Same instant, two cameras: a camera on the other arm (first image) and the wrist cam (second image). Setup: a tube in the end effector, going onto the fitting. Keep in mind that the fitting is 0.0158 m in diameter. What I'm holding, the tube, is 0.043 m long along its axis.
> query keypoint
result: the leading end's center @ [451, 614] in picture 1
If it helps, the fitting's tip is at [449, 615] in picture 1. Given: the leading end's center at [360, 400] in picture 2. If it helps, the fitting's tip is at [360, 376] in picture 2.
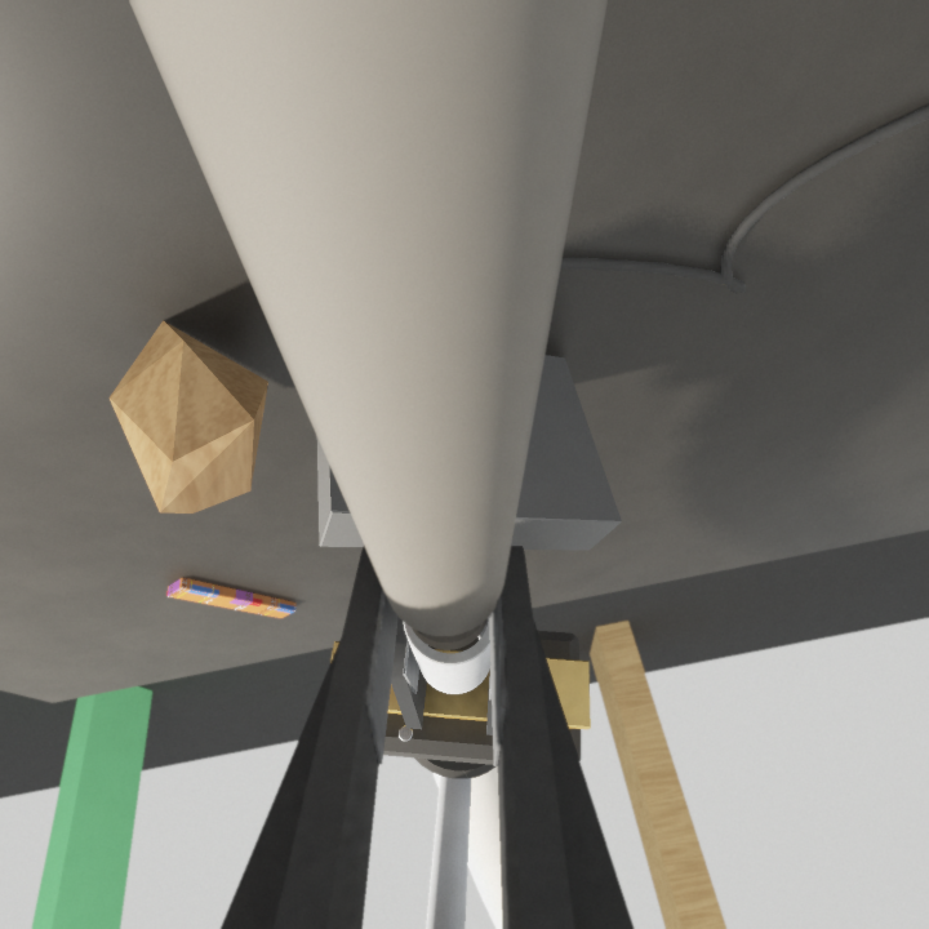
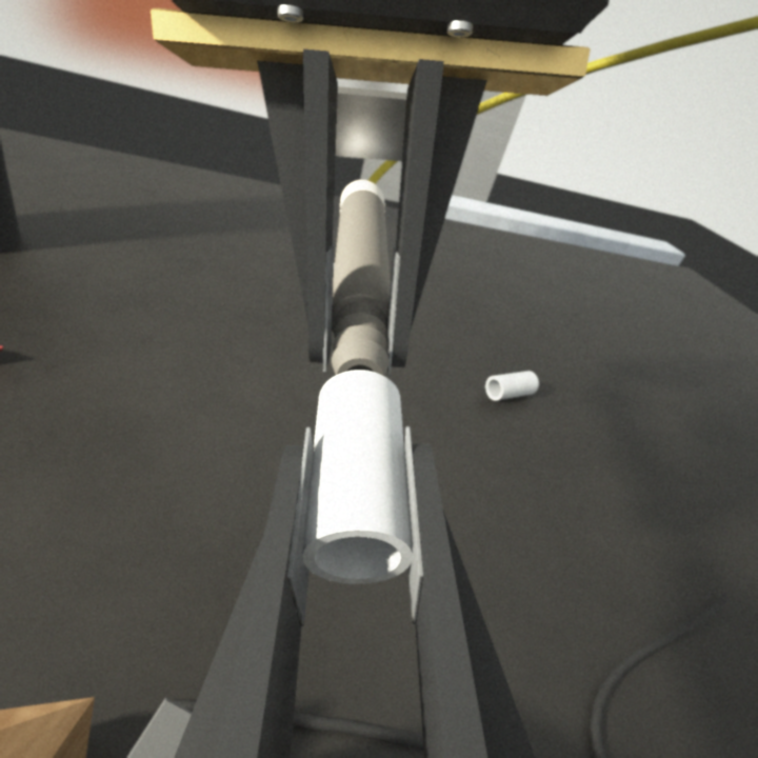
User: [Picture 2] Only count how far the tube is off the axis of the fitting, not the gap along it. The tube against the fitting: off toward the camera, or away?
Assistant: away
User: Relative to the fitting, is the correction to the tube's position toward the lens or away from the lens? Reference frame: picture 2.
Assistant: Toward the lens
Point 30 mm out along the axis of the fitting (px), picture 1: [452, 647]
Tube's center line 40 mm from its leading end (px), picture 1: [454, 652]
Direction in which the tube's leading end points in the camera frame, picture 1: [-0.01, -0.49, -0.87]
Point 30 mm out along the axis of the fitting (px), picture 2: [358, 466]
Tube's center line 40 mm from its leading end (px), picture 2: [357, 544]
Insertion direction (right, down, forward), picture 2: [-0.02, -0.66, 0.75]
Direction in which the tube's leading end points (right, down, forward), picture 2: [-0.02, -0.66, 0.75]
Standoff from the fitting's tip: 7.0 mm
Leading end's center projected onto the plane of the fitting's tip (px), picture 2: [360, 382]
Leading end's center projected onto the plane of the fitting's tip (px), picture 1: [450, 605]
